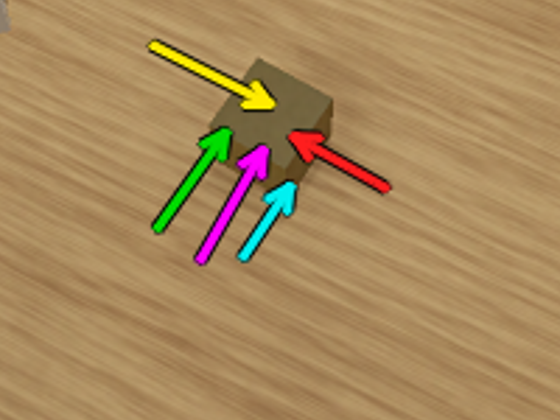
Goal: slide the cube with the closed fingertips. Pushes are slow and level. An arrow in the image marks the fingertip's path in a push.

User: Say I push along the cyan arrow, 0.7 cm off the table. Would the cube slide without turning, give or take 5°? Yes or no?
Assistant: No
